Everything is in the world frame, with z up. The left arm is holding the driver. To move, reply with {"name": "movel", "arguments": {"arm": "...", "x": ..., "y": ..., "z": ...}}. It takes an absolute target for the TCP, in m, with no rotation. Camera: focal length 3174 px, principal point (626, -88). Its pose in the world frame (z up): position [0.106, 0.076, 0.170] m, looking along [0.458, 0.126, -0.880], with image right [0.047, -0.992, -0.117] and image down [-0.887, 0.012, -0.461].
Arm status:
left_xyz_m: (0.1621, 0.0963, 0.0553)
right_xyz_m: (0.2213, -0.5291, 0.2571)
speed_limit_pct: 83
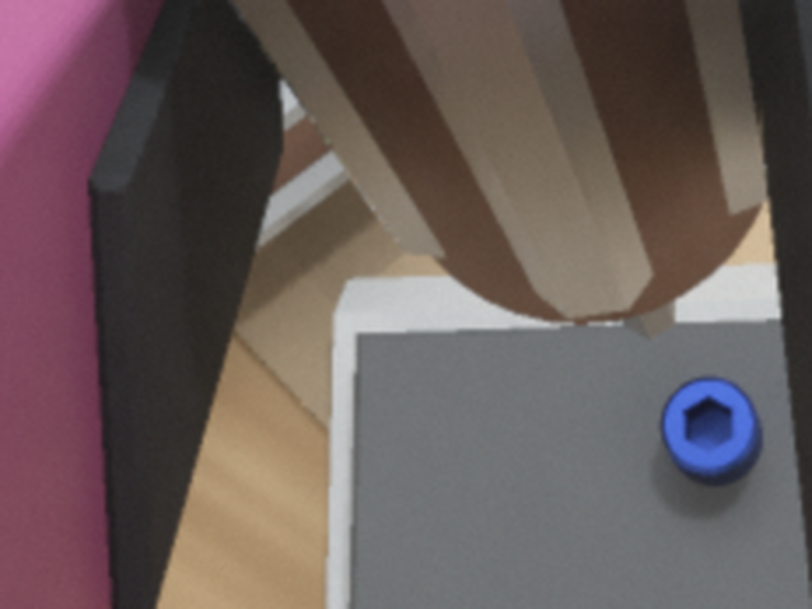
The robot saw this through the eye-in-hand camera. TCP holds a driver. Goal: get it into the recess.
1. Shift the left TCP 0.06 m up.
{"name": "movel", "arguments": {"arm": "left", "x": 0.1621, "y": 0.0963, "z": 0.1153}}

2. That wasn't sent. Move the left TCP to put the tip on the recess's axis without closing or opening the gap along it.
{"name": "movel", "arguments": {"arm": "left", "x": 0.1616, "y": 0.0957, "z": 0.0552}}
